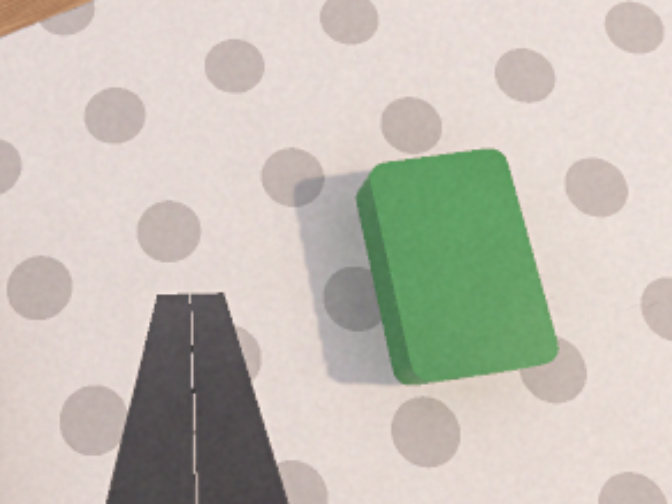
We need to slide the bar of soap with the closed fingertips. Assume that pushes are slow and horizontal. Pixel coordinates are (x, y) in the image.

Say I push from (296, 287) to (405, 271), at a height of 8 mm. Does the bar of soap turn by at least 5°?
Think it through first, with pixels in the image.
In the image, it goes mostly right.
The center of mass is at (449, 267).
The push's line passes through the center of mass.
Pushing right, through the center of mass, slides it with almost no turn.
Answer: No.
